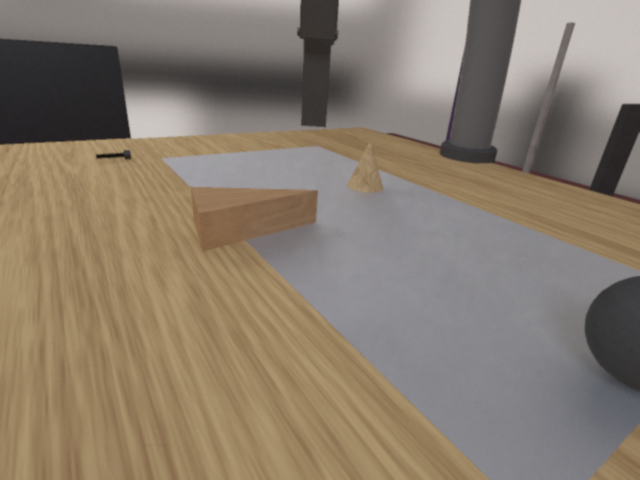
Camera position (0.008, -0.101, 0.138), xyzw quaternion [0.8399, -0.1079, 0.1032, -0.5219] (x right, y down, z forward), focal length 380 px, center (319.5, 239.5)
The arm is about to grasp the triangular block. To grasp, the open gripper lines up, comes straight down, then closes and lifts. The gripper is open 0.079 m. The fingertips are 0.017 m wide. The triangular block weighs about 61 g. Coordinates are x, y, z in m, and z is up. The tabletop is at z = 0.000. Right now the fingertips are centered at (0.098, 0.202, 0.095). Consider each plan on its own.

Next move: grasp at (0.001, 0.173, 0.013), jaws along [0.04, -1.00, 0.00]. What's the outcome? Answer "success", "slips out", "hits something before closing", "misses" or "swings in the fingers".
hits something before closing

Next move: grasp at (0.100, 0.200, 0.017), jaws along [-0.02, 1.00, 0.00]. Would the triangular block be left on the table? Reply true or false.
false

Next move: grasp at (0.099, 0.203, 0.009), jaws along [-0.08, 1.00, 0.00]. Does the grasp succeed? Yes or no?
Yes

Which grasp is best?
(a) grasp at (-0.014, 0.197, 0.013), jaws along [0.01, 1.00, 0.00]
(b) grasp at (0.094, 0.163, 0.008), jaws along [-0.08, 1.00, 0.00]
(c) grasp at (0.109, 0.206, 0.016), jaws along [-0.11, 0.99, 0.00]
(c)

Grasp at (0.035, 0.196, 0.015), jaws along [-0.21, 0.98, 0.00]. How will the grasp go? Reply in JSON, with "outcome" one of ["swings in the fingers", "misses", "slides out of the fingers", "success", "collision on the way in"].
{"outcome": "success"}

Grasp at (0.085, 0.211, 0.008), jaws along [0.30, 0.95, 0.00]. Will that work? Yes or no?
Yes

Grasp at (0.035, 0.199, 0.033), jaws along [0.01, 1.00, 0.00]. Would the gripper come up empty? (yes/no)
yes
